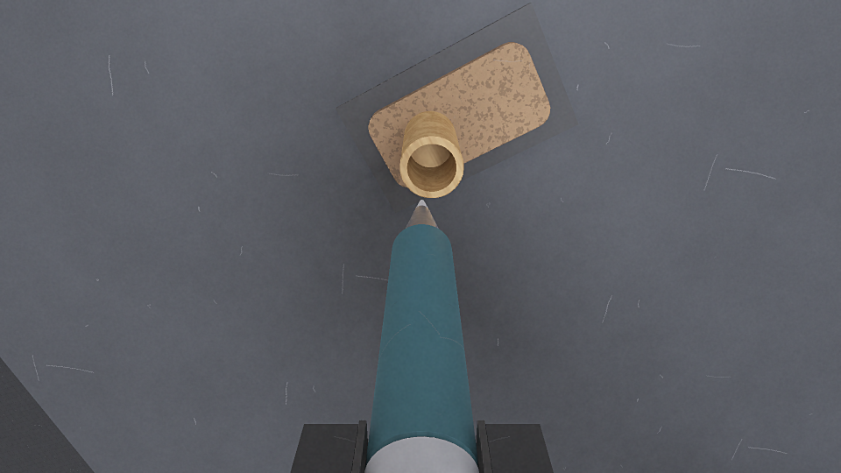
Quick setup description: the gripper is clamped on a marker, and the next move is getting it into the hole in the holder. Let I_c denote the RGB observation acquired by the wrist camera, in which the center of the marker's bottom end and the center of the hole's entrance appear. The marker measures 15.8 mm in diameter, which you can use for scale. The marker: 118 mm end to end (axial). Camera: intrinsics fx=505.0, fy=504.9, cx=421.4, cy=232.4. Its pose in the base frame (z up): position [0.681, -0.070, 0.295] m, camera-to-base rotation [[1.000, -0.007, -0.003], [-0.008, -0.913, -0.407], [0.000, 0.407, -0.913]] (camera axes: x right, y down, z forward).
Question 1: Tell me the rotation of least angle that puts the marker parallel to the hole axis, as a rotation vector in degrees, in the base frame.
[0, 0, 0]
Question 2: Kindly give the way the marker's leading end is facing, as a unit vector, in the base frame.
[0.00, 0.00, -1.00]
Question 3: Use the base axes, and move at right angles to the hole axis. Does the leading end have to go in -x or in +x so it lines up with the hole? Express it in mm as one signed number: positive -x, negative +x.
-3.8
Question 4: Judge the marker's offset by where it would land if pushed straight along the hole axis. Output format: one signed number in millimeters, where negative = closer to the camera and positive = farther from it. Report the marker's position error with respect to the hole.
2.2
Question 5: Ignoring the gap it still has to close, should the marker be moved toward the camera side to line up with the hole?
Yes
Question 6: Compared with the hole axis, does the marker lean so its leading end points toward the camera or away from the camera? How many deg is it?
0°
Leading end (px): (421, 202)
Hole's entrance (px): (431, 168)
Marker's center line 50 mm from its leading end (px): (421, 275)
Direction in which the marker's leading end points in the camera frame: [0.00, -0.41, 0.91]
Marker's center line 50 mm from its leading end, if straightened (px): (421, 275)
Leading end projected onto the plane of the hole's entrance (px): (421, 174)
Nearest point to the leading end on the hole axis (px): (433, 195)
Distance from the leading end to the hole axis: 4.4 mm
